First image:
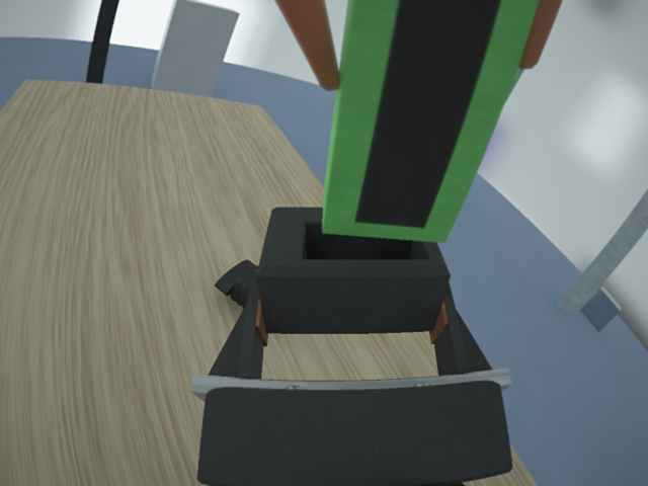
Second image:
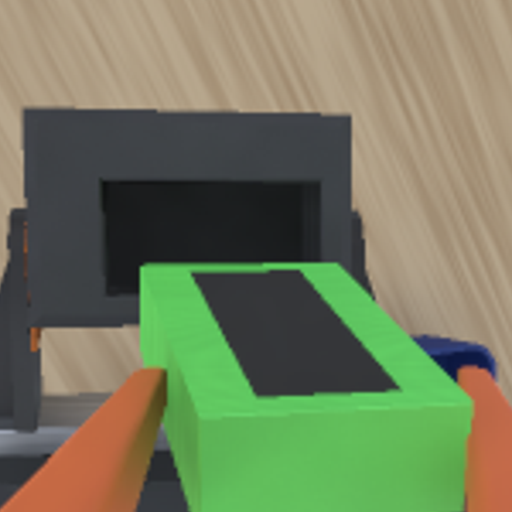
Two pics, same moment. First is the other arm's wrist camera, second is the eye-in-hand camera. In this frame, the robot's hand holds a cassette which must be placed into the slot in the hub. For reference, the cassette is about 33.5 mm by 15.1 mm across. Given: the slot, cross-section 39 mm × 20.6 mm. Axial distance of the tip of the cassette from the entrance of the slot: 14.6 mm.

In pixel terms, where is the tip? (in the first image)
(383, 219)
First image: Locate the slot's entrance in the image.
(364, 238)
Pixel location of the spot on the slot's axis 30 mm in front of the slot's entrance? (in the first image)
(370, 152)
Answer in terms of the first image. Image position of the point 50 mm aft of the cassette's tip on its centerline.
(429, 40)
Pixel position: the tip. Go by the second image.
(239, 306)
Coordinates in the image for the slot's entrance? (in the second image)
(214, 238)
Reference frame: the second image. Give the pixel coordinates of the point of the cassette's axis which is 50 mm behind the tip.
(302, 409)
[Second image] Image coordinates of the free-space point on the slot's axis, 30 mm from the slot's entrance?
(224, 245)
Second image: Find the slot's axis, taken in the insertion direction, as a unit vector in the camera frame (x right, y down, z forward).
[-0.20, -0.14, 0.97]
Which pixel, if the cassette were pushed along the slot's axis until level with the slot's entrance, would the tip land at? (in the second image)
(233, 299)
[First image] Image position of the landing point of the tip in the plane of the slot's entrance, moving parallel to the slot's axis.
(378, 260)
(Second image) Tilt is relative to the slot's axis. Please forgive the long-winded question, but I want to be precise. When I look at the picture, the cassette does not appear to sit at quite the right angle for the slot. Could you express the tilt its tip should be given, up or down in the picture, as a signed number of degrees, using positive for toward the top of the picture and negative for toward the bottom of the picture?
-11°
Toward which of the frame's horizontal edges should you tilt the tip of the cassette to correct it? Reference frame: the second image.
Toward the bottom edge
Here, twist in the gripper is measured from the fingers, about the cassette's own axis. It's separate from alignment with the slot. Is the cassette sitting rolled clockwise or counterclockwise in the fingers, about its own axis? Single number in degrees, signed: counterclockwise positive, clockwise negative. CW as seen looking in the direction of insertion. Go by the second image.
-3
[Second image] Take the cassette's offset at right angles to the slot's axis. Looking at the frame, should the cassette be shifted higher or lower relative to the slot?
Higher
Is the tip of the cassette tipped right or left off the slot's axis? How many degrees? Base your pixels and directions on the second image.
left, 5°
